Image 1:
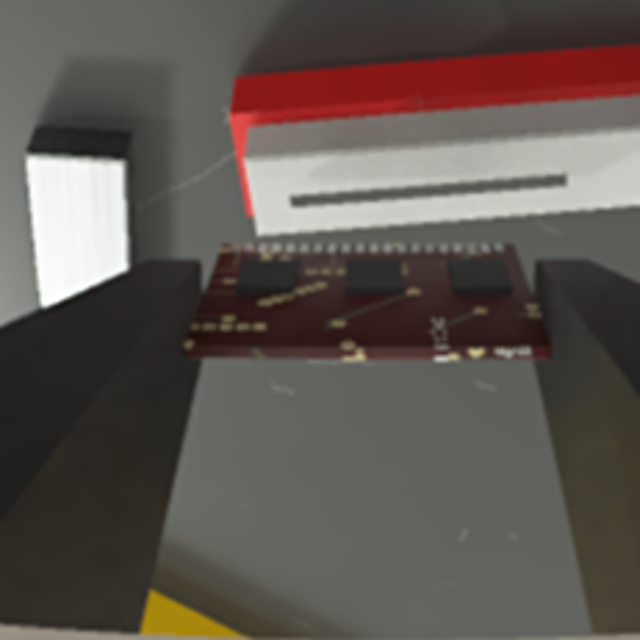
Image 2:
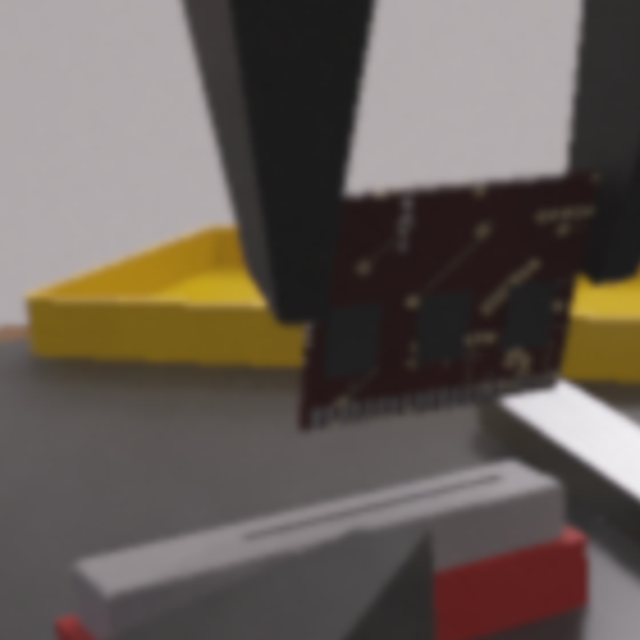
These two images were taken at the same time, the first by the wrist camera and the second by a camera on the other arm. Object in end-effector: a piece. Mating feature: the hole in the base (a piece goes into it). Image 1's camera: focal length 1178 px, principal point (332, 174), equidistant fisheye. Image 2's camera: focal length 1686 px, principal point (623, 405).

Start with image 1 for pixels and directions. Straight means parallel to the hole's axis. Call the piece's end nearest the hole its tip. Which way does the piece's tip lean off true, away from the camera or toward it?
Away
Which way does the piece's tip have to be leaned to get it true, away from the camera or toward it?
Toward
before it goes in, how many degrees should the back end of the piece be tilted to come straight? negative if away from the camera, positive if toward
-22°
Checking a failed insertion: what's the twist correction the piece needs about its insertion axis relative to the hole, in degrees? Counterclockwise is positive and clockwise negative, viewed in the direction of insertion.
5°
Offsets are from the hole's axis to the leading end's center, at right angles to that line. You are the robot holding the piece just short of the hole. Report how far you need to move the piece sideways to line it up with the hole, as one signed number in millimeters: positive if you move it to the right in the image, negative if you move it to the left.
+9.6 mm
